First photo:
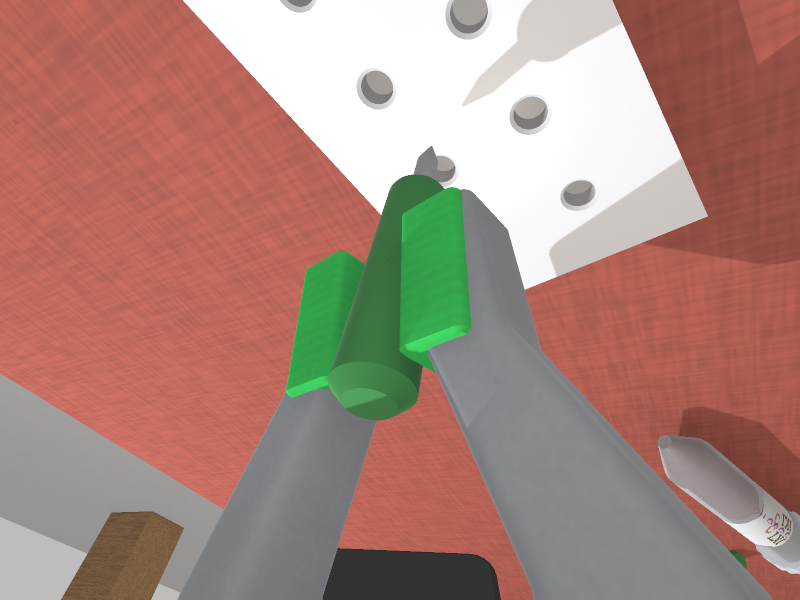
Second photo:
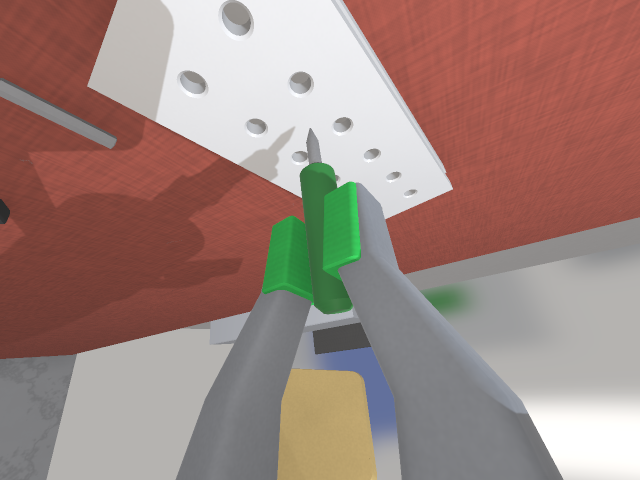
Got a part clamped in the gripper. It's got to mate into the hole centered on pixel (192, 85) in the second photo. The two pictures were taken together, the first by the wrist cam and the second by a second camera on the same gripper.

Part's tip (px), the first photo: [431, 147]
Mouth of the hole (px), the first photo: [579, 195]
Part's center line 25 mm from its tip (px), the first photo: [413, 221]
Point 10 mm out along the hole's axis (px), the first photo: [584, 222]
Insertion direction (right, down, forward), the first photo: [0.17, -0.71, 0.69]
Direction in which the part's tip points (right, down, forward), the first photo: [0.16, -0.71, 0.69]
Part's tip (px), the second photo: [310, 128]
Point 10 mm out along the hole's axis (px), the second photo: [190, 108]
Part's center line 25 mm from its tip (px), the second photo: [319, 190]
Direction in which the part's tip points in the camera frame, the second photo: [-0.13, -0.91, 0.40]
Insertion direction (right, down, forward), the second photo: [-0.13, -0.91, 0.40]
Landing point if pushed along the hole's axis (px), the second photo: [307, 112]
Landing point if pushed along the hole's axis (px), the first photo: [435, 129]
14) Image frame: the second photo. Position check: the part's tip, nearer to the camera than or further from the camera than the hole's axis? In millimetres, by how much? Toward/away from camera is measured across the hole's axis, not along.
5.1 mm further
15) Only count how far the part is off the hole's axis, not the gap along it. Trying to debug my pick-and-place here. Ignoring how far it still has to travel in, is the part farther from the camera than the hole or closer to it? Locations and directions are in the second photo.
Farther
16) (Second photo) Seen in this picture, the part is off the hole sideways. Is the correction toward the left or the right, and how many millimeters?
Toward the left, 34.8 mm
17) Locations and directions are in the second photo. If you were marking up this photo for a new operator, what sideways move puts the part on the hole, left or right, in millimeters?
Left, 34.8 mm
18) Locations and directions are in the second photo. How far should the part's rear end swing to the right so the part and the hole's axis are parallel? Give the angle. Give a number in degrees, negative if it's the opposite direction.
0.1
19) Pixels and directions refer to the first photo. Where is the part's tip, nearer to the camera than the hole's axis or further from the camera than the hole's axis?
Nearer
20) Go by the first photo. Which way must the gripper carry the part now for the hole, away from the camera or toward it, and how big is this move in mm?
Away from the camera, 17.7 mm.
